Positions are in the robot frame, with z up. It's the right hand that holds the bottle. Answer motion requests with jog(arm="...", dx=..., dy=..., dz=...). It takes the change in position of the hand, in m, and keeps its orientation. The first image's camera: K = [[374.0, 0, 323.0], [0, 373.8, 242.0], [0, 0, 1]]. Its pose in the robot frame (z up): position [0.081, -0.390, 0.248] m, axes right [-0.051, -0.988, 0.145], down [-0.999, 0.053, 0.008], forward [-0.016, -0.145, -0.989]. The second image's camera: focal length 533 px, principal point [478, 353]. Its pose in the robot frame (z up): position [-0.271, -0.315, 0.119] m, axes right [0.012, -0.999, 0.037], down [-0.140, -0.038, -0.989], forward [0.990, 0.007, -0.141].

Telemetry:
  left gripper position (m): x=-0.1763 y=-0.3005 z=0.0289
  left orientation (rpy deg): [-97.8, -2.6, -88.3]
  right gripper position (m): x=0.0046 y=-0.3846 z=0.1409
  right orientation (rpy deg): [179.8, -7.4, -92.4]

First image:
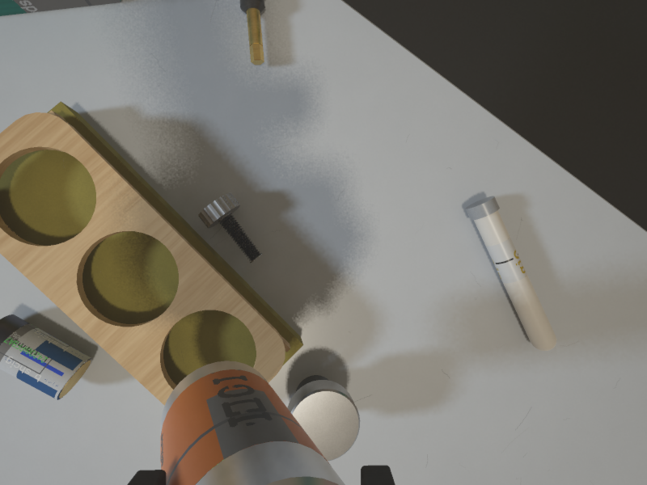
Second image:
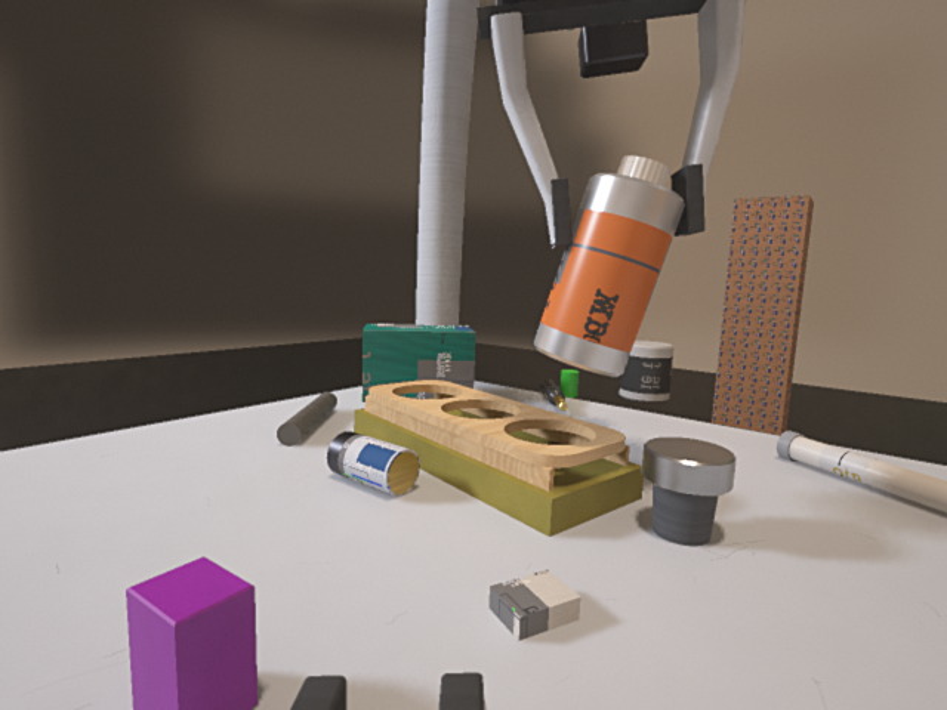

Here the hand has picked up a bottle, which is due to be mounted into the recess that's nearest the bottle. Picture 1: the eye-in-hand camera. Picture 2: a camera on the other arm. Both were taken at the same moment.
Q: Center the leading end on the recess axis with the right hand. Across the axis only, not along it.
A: jog(arm="right", dx=0.0137, dy=0.0103, dz=0.0000)
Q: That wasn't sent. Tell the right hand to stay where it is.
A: jog(arm="right", dx=0.0000, dy=0.0000, dz=0.0000)
